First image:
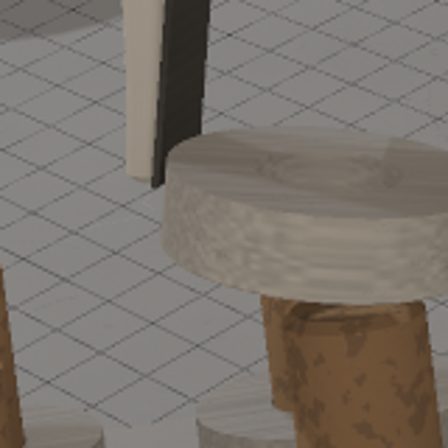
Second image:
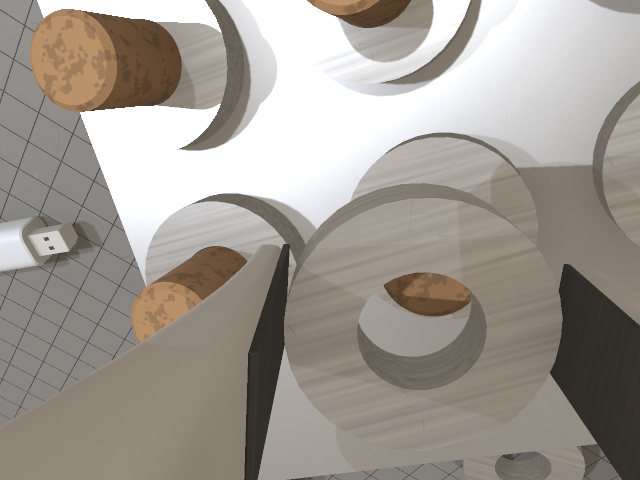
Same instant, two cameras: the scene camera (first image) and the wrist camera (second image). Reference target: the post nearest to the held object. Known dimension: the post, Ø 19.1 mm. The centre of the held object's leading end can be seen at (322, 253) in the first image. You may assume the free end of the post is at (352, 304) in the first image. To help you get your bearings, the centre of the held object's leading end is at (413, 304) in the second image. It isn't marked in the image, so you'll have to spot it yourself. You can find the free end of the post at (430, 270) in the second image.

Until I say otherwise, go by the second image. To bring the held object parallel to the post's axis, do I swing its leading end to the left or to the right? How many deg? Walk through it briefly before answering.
Leading end at (413, 304)
10 mm back along its center line: (420, 330)
If it were straight, that would be at (407, 328)
The difference has a component of 13.5 px to the right
At about 6.57 px/mm, that's 13.5 / 6.57 = 2.1 mm
Its rear end leans asin(2.1 / 10) = 12° that way, so its leading end points to the left
So: Right, 12 deg
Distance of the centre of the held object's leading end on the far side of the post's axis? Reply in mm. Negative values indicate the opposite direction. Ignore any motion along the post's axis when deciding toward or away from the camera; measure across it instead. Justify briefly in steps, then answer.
The second image: leading end at (413, 304), post at (430, 270)
The first image: leading end at (322, 253), post at (352, 304)
Let g be the gap along the axis, d the offset away from the second image's camera, and s the offset to the right in the second image
s ≈ -1.6 mm
In the second image it looks 6.3 mm out along the axis: 0.32 g + 0.95 d + 0.02 s = 6.3
In the first image it looks 6.9 mm out along the axis: 0.97 g - 0.23 d - 0.1 s = 6.9
Solving: g = 7.9 mm, d = 4.0 mm
So: +4.0
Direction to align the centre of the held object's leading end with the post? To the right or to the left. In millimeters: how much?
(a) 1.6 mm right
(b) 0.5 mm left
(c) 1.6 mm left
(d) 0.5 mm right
a
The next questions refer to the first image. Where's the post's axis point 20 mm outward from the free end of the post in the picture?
(333, 154)
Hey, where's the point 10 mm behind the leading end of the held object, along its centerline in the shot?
(328, 178)
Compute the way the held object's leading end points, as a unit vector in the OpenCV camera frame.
[-0.08, 0.99, 0.12]
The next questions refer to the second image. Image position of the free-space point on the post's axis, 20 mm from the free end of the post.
(421, 312)
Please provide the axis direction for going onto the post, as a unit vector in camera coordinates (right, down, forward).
[0.24, -0.27, 0.93]
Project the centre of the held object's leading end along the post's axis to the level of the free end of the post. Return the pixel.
(417, 288)
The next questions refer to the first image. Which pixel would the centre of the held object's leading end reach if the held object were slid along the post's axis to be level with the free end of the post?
(329, 313)
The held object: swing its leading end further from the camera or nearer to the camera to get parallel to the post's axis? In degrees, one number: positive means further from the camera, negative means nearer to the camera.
-4
